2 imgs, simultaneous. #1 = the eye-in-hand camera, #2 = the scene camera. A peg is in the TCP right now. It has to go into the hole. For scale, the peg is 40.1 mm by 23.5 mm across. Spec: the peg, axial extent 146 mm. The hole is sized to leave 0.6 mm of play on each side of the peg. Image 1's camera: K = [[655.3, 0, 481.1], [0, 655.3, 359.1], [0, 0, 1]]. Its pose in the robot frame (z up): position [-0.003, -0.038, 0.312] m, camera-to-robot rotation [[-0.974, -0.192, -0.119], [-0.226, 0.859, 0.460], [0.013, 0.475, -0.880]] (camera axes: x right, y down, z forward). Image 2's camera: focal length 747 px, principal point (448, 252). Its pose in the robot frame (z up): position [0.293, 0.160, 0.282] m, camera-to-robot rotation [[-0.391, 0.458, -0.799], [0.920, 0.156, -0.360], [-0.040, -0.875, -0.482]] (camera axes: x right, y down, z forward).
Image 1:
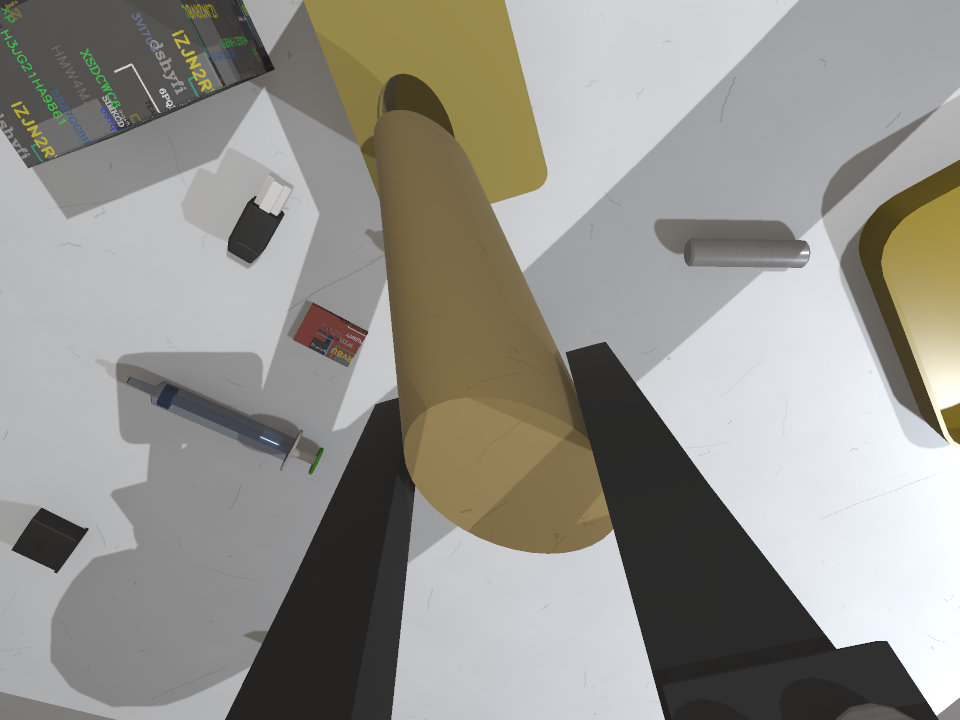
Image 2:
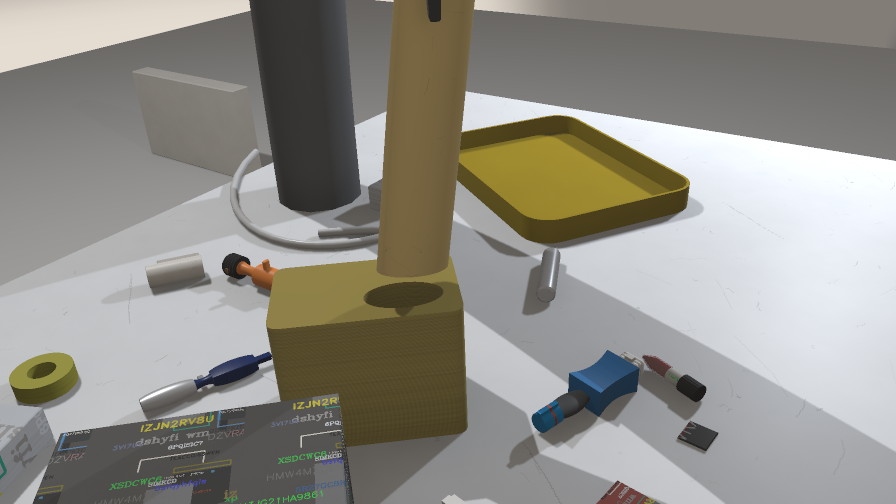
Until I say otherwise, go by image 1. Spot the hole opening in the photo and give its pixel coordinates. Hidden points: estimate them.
(417, 137)
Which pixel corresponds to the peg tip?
(426, 162)
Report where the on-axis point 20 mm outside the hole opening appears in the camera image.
(412, 149)
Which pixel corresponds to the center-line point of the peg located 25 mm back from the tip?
(434, 189)
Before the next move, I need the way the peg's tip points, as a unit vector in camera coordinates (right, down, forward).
[-0.16, -0.56, 0.81]
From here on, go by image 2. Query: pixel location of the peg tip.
(413, 266)
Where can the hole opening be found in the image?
(403, 294)
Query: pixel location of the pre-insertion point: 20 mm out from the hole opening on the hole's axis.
(400, 260)
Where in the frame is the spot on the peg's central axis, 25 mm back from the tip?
(416, 220)
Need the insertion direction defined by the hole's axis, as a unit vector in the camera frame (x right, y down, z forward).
[0.04, 0.88, 0.48]
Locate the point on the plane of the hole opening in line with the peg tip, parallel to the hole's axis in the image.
(414, 291)
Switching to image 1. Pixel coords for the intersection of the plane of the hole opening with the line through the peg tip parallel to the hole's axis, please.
(429, 153)
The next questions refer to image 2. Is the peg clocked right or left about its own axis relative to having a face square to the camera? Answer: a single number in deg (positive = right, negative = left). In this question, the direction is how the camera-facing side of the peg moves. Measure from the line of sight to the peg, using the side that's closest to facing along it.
33.4
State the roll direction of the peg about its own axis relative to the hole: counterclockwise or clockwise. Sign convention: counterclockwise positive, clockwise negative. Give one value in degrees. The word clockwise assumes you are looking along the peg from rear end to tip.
26.9
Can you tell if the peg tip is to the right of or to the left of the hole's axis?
Right
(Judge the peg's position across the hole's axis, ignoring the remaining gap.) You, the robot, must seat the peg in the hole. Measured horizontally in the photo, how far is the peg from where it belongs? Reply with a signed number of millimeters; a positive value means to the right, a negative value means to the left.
+6 mm
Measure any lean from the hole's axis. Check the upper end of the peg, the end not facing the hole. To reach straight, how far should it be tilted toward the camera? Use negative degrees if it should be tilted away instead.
6.7°
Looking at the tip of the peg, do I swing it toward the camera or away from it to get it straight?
Away
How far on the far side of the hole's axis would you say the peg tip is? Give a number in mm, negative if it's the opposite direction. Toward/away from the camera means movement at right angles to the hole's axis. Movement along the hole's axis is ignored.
2
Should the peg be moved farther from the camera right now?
No
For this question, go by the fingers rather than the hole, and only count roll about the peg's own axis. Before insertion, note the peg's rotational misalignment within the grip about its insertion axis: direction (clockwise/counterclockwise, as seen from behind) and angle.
Counterclockwise, 26.4°
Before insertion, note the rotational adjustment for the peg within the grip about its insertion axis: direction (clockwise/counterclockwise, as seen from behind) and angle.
Clockwise, 26.4°
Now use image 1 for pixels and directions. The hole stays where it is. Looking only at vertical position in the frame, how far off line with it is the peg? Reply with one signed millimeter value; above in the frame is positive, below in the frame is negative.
-5 mm
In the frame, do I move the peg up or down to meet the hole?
up
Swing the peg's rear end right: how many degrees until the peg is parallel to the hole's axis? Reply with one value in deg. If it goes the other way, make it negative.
-8.5
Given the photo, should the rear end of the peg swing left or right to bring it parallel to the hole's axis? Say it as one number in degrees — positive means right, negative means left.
-8.5
